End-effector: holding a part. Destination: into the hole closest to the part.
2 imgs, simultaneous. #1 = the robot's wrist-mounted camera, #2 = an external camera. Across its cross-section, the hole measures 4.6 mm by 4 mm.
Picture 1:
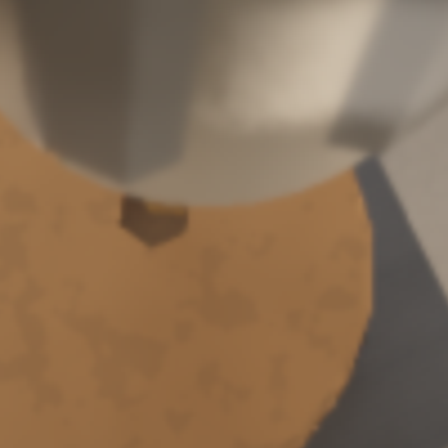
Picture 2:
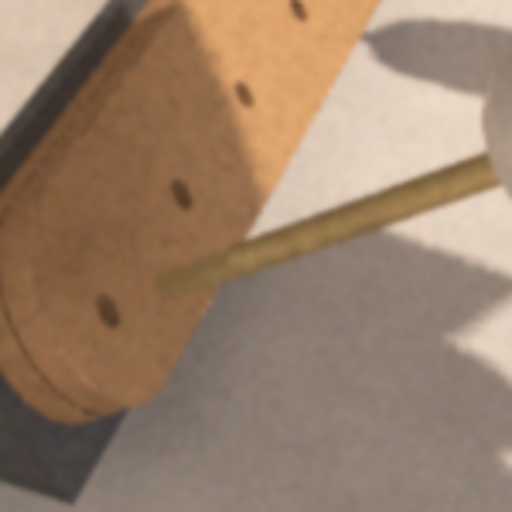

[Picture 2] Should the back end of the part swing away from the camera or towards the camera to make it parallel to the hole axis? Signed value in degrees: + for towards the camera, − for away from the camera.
-2
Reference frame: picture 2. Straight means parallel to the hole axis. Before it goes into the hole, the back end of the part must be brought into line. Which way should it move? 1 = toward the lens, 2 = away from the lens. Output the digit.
2
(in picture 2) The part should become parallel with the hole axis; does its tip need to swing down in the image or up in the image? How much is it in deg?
1 degree down
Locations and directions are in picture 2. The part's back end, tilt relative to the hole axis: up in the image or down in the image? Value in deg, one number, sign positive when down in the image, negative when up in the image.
1
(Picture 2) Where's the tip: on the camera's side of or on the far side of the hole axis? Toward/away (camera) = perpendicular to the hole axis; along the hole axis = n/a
camera's side
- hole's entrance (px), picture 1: (154, 209)
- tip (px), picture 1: (167, 184)
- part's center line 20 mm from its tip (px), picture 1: (179, 98)
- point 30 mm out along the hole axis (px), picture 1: (143, 94)
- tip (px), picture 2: (163, 288)
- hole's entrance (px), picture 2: (107, 310)
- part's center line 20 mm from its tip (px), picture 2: (318, 232)
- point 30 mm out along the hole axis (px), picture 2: (339, 222)
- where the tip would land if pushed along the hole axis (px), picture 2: (103, 310)
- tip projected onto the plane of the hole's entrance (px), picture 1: (169, 211)
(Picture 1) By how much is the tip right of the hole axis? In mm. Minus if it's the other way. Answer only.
0.9
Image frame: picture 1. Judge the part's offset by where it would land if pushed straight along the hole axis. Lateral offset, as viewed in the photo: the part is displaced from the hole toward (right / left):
Right
